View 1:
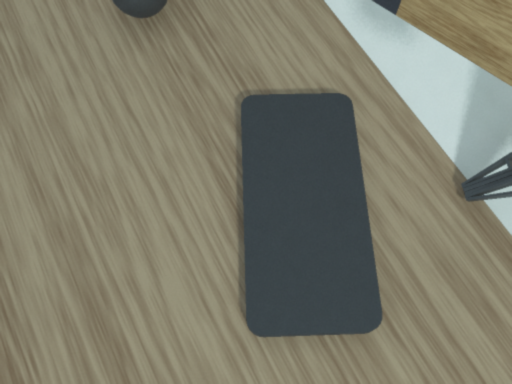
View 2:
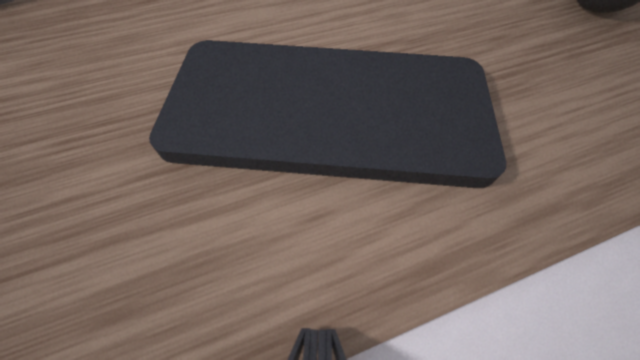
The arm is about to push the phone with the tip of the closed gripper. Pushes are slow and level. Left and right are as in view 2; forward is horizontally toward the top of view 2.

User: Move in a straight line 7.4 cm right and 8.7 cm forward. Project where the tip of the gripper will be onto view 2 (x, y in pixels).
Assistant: (476, 125)

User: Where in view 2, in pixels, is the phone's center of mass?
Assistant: (328, 106)

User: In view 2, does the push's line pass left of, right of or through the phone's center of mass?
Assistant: Right of it

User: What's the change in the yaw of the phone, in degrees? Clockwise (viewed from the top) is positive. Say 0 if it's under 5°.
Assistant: -19
